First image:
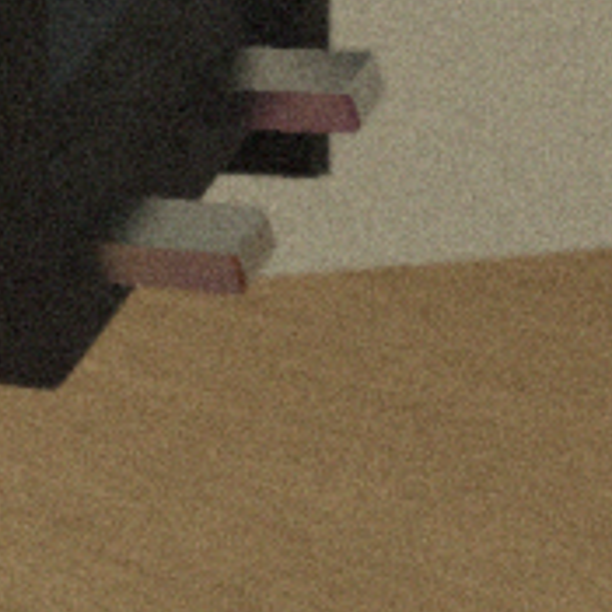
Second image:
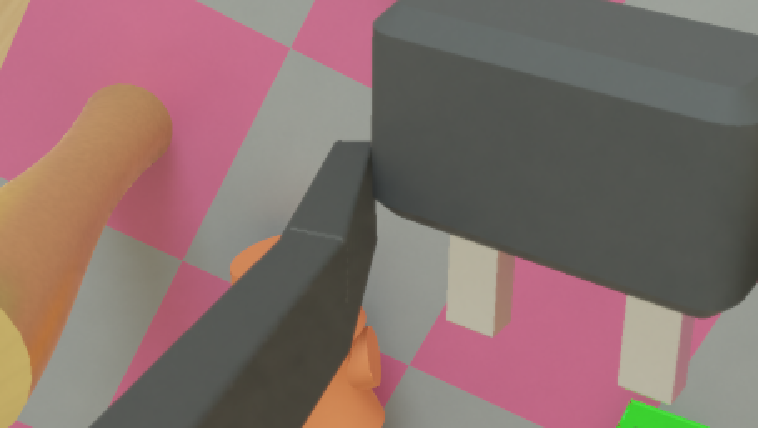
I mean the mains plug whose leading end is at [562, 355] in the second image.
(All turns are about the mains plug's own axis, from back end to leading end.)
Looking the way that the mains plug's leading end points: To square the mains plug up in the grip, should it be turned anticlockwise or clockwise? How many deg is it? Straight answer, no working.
29 degrees anticlockwise

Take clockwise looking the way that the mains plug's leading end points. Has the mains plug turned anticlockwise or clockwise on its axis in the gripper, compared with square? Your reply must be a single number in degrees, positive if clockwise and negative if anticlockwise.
29

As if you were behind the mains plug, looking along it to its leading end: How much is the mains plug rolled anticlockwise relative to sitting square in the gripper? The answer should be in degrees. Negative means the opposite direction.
-29
